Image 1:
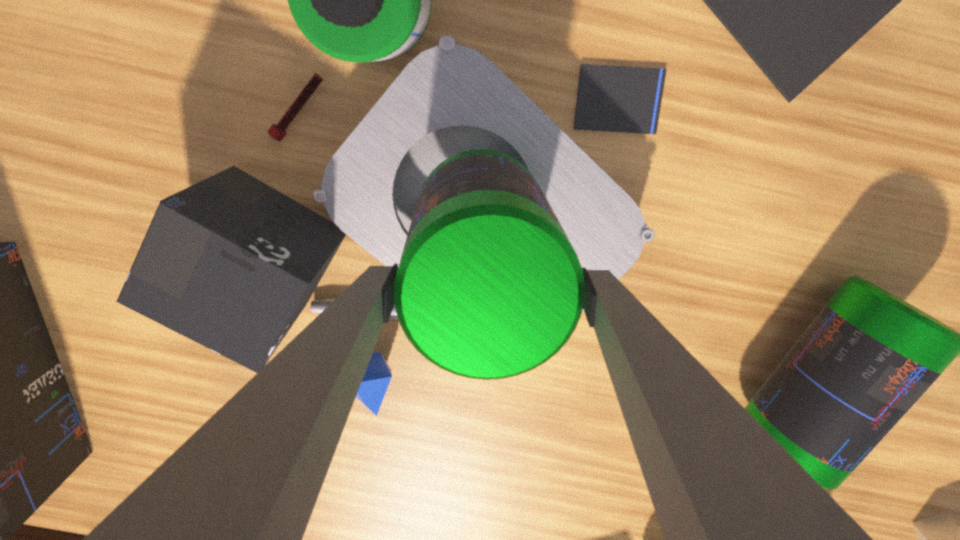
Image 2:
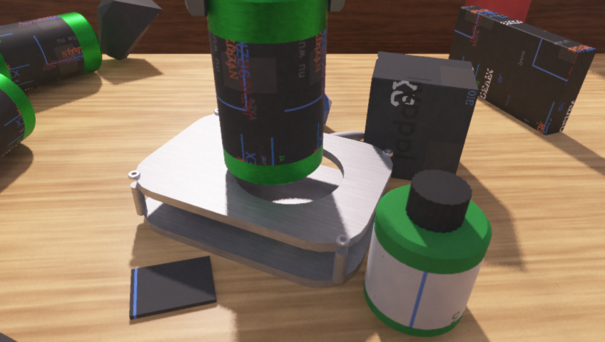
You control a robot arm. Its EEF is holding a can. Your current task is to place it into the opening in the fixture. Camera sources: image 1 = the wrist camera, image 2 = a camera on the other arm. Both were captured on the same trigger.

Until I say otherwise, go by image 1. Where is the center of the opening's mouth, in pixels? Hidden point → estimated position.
(462, 197)

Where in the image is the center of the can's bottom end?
(480, 212)

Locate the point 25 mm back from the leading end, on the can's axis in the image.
(482, 232)

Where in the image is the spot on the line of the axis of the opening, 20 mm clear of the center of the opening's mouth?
(460, 212)

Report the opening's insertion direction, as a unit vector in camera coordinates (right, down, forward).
[0.01, -0.36, 0.93]

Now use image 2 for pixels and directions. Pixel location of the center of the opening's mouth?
(289, 169)

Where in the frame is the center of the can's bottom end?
(273, 158)

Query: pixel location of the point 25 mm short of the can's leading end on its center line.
(271, 110)

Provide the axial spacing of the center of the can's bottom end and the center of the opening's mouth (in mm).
4.4

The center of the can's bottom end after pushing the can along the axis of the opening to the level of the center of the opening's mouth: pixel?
(273, 166)

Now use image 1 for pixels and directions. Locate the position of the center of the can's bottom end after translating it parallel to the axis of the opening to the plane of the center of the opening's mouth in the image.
(480, 208)

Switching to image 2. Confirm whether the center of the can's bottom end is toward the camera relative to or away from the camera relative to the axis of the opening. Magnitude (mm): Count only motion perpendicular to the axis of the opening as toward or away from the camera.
2.1 mm away

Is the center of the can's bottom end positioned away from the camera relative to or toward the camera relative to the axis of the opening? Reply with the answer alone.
Away

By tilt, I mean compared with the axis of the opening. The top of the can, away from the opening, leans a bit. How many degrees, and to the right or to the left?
2° to the left

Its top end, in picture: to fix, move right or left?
right
